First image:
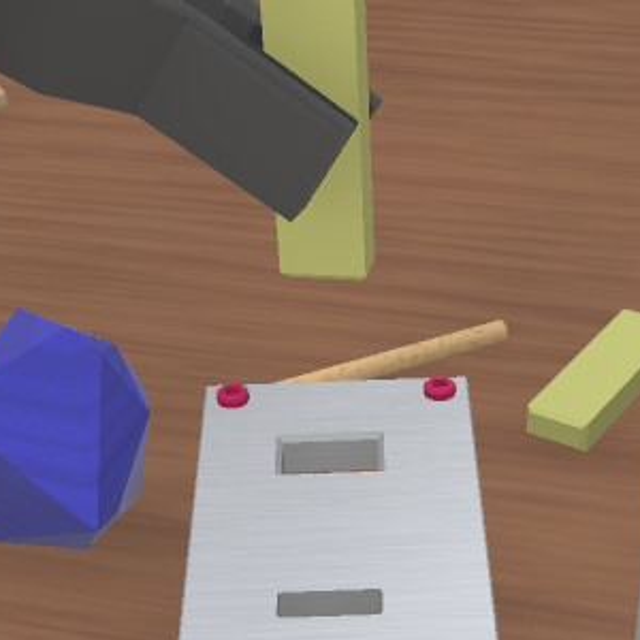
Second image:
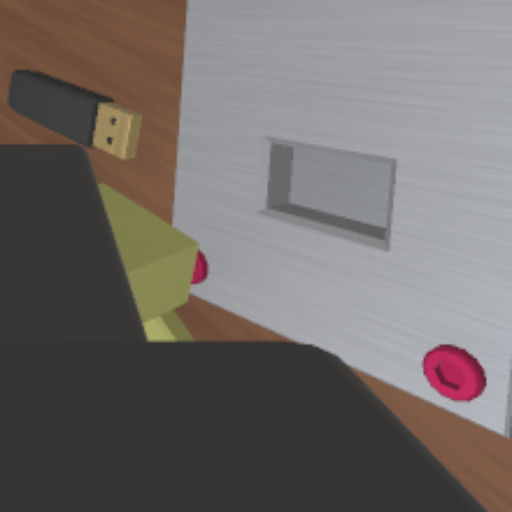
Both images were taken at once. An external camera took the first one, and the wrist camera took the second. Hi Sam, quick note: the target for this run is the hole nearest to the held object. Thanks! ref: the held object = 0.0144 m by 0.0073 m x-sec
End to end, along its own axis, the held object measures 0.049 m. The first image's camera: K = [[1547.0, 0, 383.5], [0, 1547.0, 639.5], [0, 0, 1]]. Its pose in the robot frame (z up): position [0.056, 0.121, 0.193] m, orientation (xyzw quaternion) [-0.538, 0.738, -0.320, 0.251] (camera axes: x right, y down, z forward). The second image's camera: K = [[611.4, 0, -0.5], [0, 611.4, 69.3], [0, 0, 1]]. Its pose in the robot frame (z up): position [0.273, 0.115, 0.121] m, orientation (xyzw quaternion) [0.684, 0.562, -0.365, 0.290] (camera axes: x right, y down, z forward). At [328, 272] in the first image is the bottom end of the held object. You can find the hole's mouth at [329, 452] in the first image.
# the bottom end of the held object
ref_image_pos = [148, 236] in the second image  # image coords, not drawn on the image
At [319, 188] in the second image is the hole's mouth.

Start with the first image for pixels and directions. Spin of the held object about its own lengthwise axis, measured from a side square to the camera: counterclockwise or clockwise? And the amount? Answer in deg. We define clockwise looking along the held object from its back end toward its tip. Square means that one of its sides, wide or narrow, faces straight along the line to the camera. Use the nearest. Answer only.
14° clockwise

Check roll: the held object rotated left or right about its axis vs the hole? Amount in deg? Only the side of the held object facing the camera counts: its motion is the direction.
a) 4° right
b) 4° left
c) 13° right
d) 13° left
d

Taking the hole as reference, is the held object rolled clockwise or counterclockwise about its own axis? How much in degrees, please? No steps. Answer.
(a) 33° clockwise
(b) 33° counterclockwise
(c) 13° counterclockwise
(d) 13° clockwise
d

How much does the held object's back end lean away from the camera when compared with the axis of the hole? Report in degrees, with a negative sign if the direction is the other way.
7

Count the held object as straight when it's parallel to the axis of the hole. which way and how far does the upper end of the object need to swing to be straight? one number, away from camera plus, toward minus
-7°

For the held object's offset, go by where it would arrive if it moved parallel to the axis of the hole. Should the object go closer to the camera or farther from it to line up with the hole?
Closer

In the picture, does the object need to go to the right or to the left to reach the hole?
It needs to go to the left.

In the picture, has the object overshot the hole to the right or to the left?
It has overshot to the right.
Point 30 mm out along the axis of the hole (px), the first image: [321, 304]
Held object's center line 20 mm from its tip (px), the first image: [321, 152]
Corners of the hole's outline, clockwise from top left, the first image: [282, 437], [377, 434], [378, 467], [280, 471]
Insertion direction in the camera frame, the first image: [0.03, 0.74, 0.67]
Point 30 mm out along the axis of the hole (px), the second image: [184, 213]
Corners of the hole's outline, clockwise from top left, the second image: [267, 143], [387, 165], [381, 241], [262, 208]
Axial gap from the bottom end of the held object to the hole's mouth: 34 mm
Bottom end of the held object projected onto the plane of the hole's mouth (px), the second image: [309, 203]
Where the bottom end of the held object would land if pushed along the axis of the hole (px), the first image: [337, 444]
